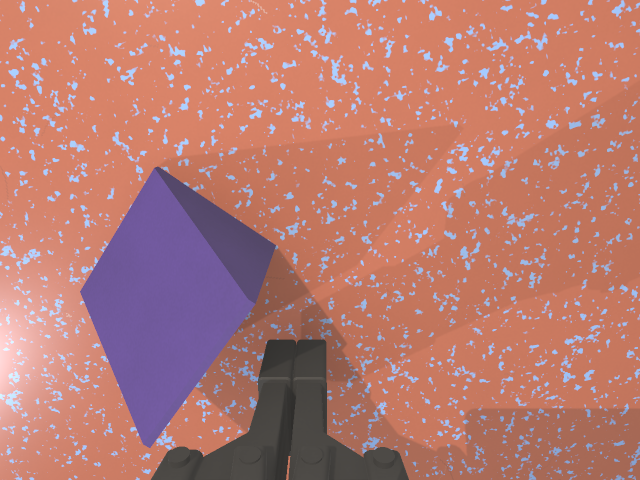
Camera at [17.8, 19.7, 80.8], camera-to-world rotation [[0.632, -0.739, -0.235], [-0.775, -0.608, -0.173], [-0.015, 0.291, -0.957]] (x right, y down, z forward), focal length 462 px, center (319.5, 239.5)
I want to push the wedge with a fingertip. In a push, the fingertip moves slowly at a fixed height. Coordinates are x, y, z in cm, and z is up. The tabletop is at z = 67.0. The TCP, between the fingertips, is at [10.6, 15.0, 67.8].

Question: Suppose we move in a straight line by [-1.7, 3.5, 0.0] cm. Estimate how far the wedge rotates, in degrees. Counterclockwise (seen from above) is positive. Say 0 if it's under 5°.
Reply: -40
